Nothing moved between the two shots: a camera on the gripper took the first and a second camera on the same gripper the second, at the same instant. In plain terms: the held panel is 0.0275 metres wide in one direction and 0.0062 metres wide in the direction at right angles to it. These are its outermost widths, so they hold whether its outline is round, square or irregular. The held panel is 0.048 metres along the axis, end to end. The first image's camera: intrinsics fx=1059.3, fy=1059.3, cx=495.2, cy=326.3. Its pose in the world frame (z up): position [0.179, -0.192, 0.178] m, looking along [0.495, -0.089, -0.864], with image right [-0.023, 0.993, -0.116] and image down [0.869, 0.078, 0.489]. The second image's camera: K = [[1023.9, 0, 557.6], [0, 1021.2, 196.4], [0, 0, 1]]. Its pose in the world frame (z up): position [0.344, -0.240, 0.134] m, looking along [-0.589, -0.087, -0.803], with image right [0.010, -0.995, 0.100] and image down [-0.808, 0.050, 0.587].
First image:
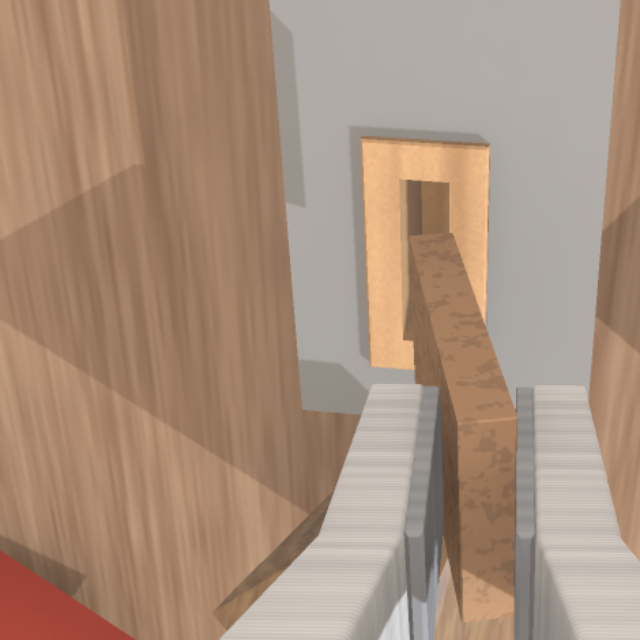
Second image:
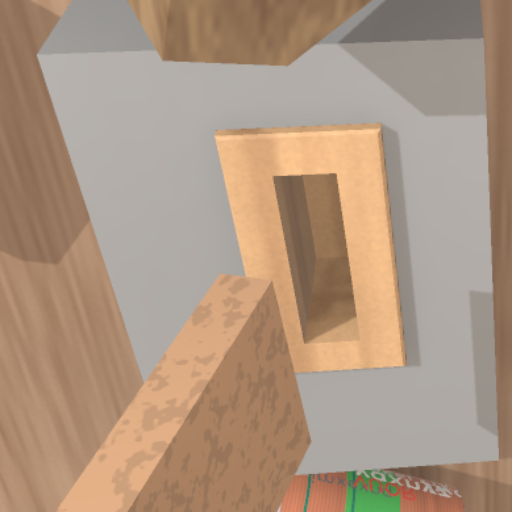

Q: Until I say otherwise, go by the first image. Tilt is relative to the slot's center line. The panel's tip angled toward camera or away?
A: away

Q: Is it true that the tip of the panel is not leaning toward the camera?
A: Yes

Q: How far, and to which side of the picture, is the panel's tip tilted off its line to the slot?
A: 15° to the left

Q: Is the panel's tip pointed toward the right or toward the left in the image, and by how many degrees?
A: Toward the left, 15°

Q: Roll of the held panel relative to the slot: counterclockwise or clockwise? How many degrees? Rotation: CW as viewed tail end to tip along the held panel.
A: counterclockwise, 1°

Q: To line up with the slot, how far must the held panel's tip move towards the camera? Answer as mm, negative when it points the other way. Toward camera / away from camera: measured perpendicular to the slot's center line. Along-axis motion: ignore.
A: -1.5

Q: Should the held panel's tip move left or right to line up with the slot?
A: left

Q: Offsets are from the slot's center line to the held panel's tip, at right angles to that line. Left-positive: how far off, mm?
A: -4.1 mm
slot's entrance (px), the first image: [425, 264]
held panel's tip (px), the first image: [433, 319]
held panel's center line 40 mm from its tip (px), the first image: [476, 481]
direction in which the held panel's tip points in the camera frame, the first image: [-0.17, -0.47, 0.86]
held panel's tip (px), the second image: [269, 361]
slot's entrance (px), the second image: [319, 263]
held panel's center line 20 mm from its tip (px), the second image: [190, 498]
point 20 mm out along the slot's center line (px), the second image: [304, 371]
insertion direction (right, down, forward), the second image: [-0.10, -0.59, 0.80]
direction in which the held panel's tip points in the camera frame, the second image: [0.19, -0.59, 0.78]
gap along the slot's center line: 17.9 mm
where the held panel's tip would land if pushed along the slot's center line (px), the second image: [286, 266]
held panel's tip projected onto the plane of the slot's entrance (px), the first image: [451, 266]

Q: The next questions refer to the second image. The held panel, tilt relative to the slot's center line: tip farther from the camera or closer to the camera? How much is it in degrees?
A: closer, 5°

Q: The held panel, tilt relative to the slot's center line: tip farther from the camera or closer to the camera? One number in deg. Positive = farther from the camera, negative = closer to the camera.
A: -5
